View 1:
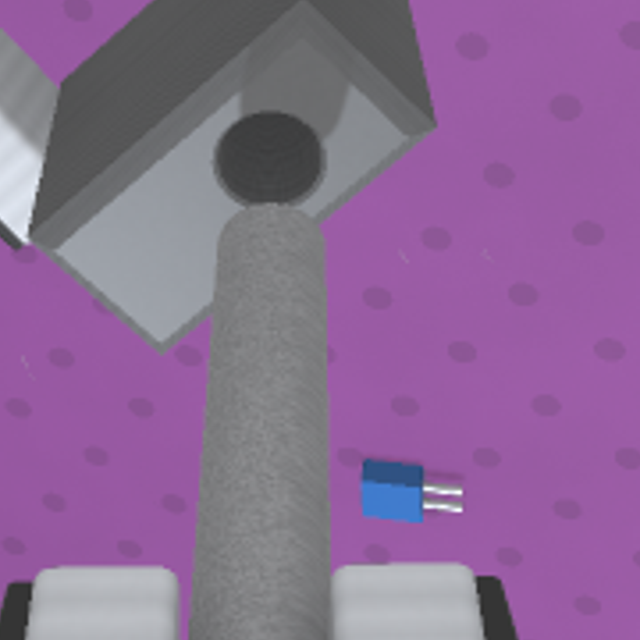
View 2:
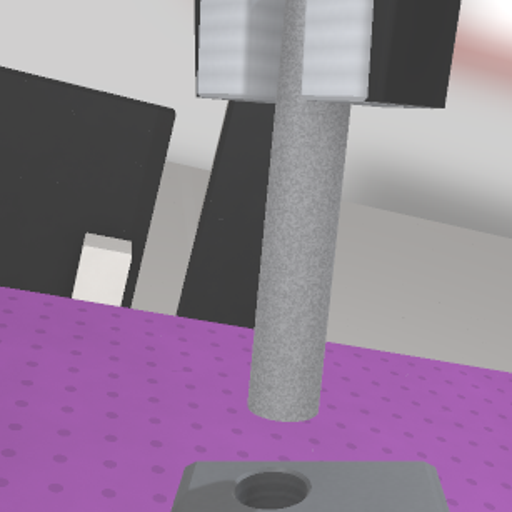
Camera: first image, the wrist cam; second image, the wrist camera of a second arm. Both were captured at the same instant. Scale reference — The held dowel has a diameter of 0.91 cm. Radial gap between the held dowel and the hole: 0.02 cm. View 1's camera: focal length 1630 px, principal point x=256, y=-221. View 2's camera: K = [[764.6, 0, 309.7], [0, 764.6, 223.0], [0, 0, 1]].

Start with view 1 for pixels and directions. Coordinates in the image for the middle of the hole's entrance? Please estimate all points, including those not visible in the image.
x=269, y=161
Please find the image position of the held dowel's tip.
x=271, y=247
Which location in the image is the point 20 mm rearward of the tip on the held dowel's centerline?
x=266, y=427
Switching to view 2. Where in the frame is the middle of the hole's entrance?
x=271, y=487
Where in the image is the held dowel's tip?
x=282, y=407
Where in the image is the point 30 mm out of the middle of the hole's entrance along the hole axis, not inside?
x=268, y=260
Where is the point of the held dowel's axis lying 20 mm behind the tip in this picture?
x=298, y=254
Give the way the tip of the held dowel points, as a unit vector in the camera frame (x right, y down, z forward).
[-0.10, 0.99, 0.13]
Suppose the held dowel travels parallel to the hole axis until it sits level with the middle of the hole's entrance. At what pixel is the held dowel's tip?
x=283, y=480
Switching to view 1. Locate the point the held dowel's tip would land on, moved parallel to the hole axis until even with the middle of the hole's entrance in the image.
x=269, y=182
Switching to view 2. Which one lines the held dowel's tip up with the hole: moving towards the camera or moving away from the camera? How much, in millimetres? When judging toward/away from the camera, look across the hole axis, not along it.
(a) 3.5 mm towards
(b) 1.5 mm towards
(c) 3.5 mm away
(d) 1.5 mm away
b
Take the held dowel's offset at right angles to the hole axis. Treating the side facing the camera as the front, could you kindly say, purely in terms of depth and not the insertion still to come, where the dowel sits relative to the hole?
Behind it
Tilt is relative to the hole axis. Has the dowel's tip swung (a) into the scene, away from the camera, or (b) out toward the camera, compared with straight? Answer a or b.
b
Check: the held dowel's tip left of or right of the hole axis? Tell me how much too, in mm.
1.6 mm right
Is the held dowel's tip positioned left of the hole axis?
no
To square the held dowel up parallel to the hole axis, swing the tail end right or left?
left
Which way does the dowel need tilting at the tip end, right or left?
Right
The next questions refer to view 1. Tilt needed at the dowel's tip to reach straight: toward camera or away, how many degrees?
Away, 6°
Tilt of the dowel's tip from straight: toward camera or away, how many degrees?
Toward, 6°
